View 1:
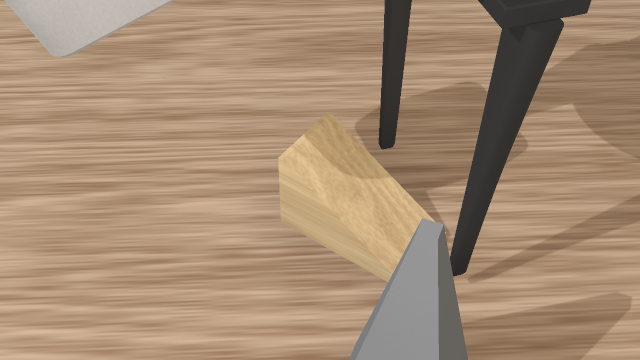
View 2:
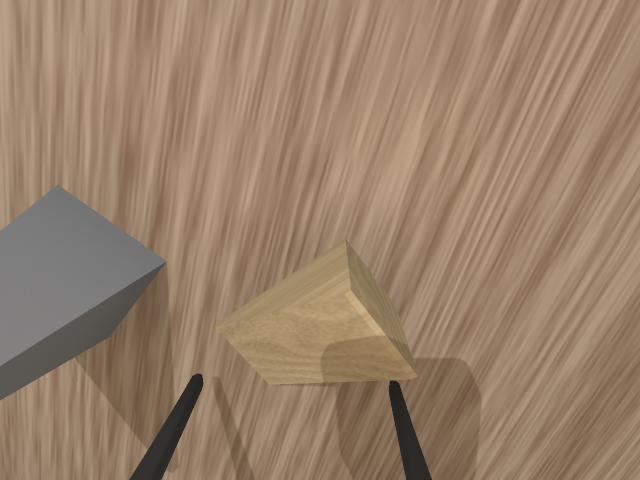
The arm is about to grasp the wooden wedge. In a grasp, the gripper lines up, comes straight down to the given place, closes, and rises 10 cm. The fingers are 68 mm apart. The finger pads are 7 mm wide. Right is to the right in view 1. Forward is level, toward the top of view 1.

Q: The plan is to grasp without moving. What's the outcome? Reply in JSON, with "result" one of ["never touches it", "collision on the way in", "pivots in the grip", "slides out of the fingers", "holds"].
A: {"result": "slides out of the fingers"}
